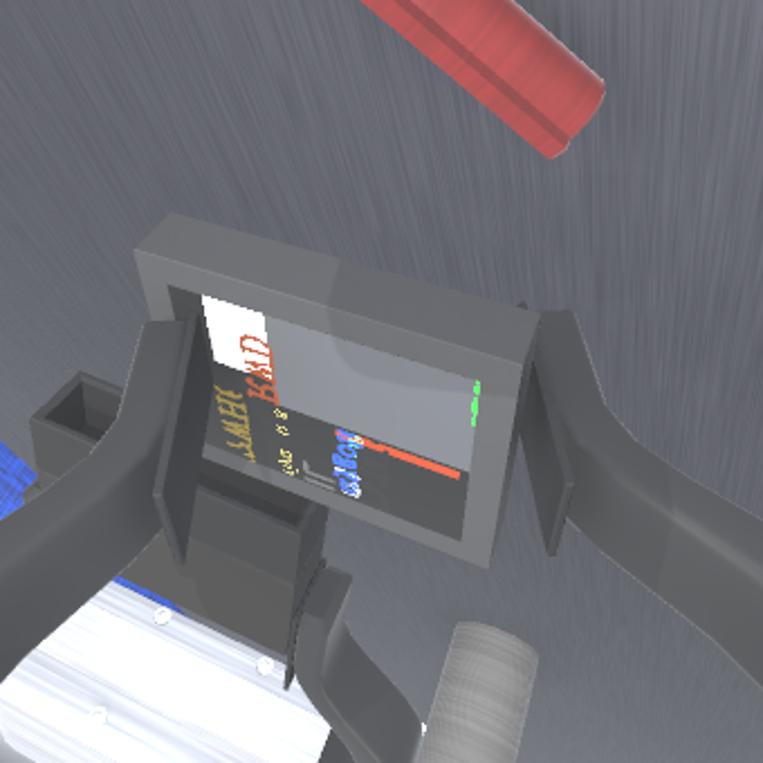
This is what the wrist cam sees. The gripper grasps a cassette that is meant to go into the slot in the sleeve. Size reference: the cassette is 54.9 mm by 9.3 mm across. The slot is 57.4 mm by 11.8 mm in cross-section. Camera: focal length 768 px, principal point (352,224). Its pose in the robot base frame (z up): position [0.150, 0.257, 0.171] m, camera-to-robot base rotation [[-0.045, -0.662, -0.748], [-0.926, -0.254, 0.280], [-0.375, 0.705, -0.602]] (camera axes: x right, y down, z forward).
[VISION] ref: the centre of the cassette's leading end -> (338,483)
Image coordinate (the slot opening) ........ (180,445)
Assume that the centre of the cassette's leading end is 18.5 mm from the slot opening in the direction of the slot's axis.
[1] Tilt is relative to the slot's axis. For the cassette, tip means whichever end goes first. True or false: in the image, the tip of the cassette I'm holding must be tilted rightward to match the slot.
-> False

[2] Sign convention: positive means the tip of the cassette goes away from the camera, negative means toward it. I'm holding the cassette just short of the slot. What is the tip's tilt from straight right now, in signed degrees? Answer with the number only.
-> 5

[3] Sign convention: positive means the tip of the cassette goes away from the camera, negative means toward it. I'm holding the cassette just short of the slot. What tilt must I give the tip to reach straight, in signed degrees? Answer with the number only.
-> -5

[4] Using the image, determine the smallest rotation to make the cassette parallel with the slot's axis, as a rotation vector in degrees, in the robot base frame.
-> [-1, 8, -5]

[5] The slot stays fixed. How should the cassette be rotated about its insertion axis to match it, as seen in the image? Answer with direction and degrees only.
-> counterclockwise 2 degrees

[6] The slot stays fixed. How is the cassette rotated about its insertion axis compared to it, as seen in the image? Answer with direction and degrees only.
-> clockwise 2 degrees

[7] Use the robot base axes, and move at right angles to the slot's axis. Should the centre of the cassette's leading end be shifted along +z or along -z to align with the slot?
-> -z

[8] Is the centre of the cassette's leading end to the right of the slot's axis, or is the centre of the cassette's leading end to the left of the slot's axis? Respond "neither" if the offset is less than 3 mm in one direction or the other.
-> Right

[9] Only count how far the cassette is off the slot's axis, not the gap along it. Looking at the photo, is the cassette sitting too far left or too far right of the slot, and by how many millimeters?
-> Too far right, 29 mm

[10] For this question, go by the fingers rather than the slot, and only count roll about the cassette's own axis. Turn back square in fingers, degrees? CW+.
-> -25°

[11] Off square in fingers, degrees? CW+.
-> +25°

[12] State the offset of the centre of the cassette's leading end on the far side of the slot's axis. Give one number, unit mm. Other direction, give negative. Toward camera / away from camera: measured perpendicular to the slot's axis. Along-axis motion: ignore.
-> -23

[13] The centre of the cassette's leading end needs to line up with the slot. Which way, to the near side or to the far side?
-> Far side

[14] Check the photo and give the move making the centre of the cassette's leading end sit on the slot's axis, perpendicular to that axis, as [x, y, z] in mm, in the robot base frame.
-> [-0.9, 36.3, -8.3]

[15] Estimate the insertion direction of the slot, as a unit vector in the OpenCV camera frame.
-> [-0.11, 0.83, 0.54]

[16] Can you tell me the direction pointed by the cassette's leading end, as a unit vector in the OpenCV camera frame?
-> [0.02, 0.78, 0.62]

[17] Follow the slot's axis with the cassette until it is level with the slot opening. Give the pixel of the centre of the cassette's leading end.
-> (327,549)

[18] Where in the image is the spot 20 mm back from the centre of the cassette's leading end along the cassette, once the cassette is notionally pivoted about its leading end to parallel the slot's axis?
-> (351,400)
